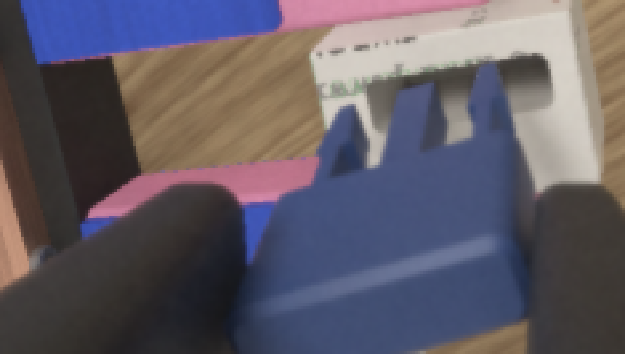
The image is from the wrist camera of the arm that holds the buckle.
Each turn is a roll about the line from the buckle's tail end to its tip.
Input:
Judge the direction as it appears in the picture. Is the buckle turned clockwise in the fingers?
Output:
No
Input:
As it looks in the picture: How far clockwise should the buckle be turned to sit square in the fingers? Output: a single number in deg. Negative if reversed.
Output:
16.9
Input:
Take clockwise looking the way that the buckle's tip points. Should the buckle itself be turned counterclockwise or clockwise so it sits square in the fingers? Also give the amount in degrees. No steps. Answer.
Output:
16.9° clockwise
